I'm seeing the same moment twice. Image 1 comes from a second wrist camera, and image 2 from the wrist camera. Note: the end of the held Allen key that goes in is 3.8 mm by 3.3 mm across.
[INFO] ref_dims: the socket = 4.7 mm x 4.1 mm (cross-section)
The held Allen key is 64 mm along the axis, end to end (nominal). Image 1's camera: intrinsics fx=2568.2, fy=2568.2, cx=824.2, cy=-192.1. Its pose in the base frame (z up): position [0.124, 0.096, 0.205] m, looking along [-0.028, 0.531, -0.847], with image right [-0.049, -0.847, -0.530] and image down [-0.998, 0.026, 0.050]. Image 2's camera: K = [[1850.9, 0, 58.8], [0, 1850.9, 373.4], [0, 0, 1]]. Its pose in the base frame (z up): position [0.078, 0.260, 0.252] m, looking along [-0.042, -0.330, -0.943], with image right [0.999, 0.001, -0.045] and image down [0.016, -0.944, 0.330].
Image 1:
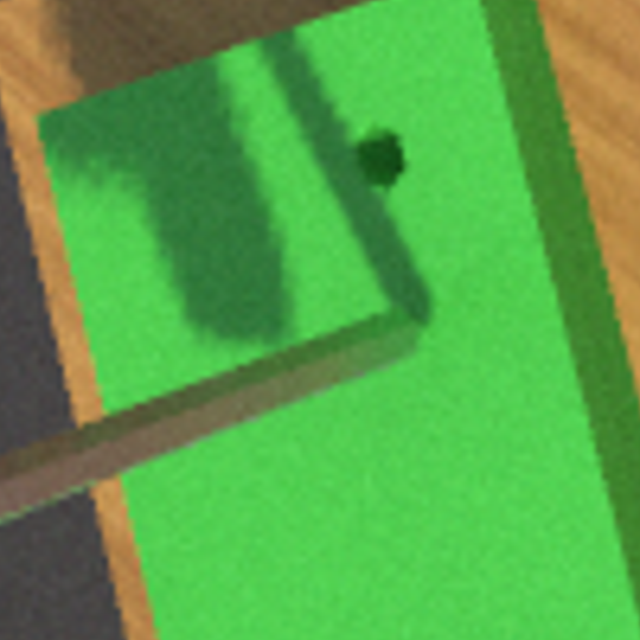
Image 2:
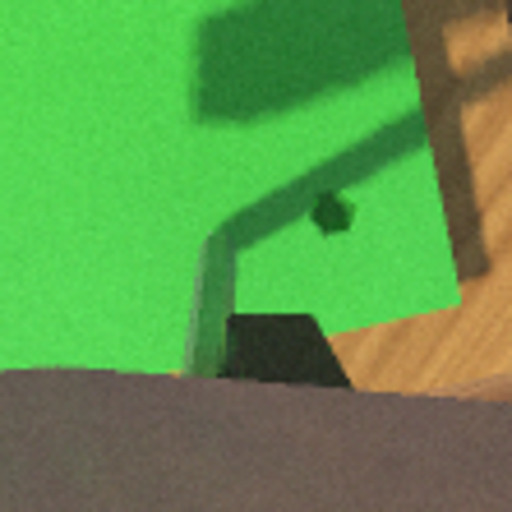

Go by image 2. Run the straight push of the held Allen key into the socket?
Not yet. Tilt the held Allen key's back end 2 degrees to the right and 4 degrees further from the camera, pivoting on its leading end. Twist it 15 degrees anticlockwise, as seen from its back end. Shift the held Allen key 11.8 mm to the right. Then guide it straight in.
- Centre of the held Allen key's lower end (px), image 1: [403, 332]
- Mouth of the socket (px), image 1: [377, 156]
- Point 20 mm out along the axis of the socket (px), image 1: [157, 210]
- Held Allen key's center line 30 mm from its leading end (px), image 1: [35, 475]
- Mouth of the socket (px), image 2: [335, 213]
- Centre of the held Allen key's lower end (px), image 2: [218, 248]
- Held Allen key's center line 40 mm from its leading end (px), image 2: [207, 357]
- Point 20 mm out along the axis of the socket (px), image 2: [356, 269]
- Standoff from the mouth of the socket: 1.9 mm
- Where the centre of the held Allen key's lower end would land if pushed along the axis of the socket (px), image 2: [217, 243]
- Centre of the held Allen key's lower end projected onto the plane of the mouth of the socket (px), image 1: [421, 326]
